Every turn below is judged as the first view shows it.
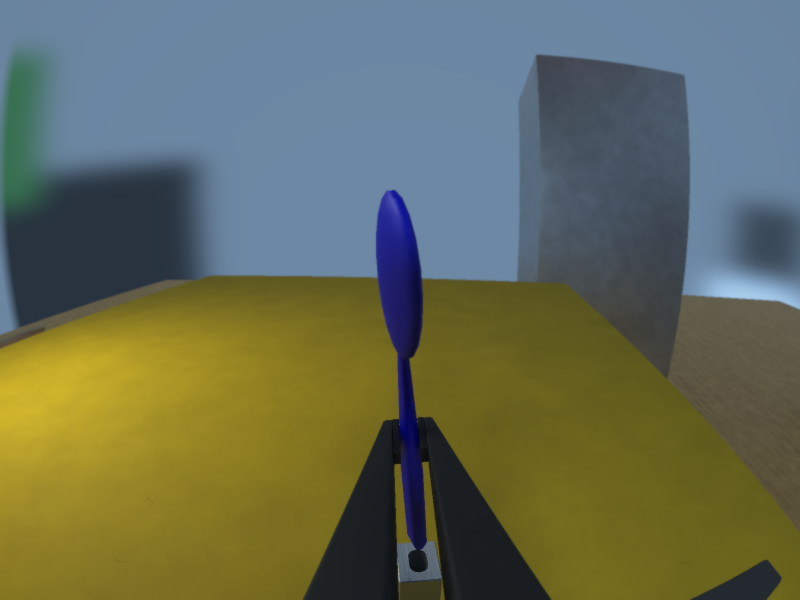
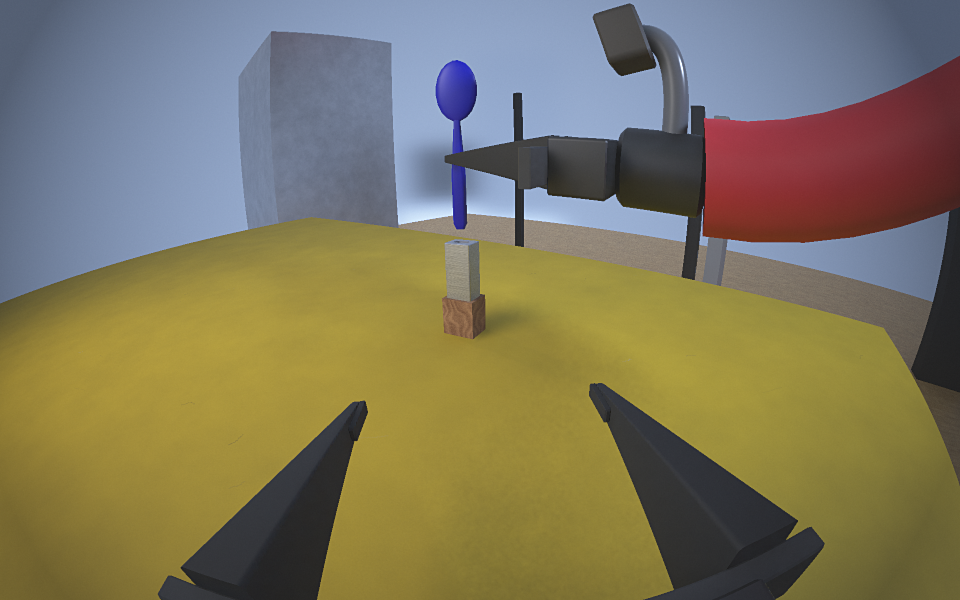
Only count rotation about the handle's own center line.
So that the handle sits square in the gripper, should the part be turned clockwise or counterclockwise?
Clockwise

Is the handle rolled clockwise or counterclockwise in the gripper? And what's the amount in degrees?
Counterclockwise, 19°
